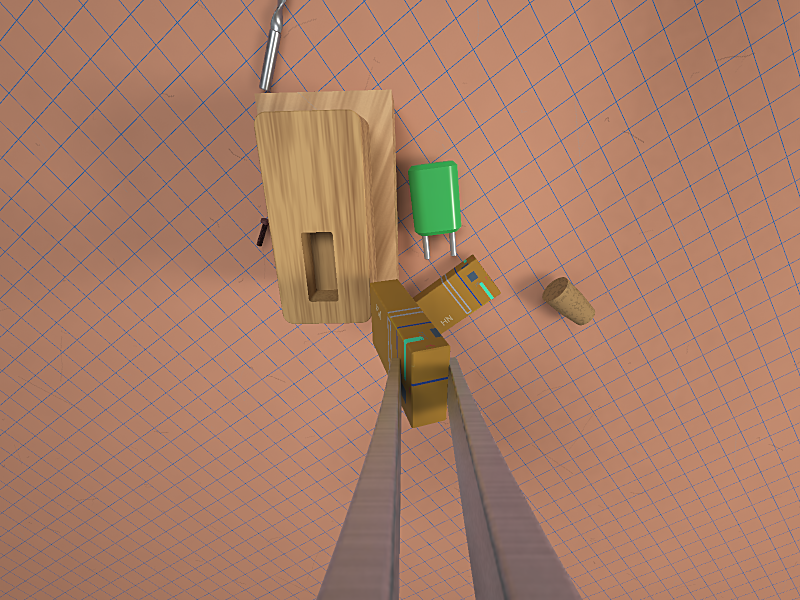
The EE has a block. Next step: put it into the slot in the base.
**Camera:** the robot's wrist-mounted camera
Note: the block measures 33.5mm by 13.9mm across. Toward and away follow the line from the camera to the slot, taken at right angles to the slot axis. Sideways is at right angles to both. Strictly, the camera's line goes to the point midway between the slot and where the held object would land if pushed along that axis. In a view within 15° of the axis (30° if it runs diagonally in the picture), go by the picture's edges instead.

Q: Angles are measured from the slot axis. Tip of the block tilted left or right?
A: Left
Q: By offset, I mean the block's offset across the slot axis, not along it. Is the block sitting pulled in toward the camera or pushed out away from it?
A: Pushed out away from the camera, 8.7 mm.
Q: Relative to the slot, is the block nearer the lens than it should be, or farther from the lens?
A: Farther
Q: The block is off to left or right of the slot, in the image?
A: Right
